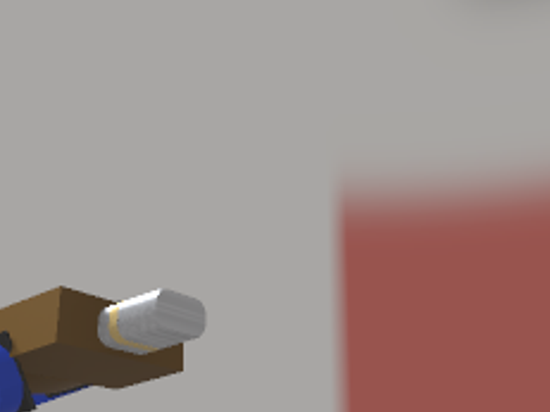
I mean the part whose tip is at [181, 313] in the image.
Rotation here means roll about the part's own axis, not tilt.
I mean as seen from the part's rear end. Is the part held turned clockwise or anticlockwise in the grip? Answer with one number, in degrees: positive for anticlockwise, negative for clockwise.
+27
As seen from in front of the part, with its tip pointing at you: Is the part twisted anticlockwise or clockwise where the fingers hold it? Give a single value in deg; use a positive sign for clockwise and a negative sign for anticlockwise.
+27
